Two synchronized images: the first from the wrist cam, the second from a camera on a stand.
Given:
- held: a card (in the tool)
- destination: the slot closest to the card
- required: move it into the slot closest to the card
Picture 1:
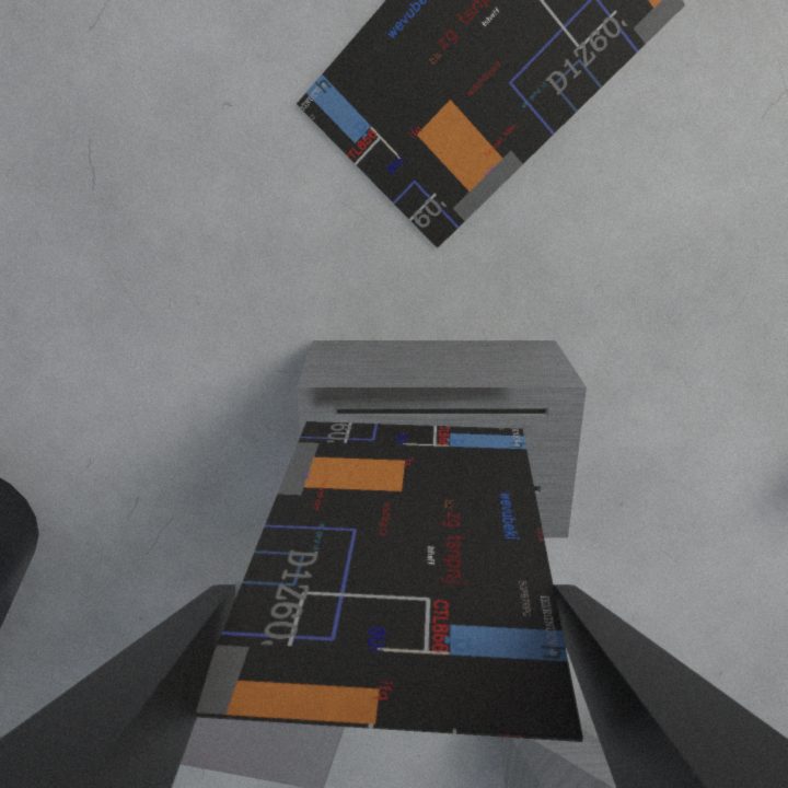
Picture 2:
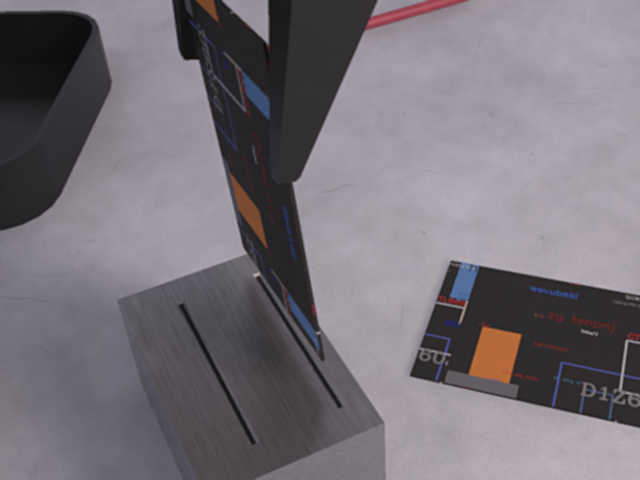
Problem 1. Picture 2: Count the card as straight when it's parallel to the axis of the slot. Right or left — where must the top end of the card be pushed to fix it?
It must be pushed to the right.

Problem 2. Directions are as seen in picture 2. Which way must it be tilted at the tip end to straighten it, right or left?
left

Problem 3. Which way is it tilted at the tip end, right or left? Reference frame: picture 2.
right

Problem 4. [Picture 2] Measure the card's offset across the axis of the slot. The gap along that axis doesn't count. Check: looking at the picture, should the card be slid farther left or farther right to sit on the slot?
Farther right

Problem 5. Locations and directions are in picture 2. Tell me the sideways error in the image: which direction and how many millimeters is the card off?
Left, 2.8 mm

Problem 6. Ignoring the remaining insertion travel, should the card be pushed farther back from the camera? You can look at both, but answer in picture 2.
No.

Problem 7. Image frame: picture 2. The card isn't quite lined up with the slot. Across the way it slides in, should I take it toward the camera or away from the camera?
toward

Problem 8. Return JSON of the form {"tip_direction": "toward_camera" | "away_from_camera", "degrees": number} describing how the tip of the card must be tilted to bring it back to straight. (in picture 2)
{"tip_direction": "away_from_camera", "degrees": 3.2}

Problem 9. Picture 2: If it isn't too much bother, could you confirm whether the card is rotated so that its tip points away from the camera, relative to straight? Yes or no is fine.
No

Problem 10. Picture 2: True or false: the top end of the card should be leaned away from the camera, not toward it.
False
